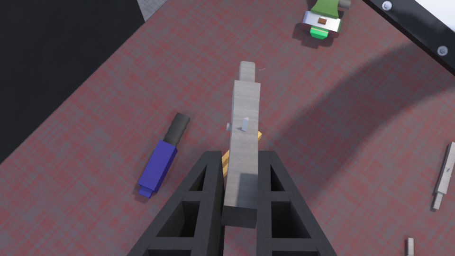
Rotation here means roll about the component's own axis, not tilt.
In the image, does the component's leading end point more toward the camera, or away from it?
away
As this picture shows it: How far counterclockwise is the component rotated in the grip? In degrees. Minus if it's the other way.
-9
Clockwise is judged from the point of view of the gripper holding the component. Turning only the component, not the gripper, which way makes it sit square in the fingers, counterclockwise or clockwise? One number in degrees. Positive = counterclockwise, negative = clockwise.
9
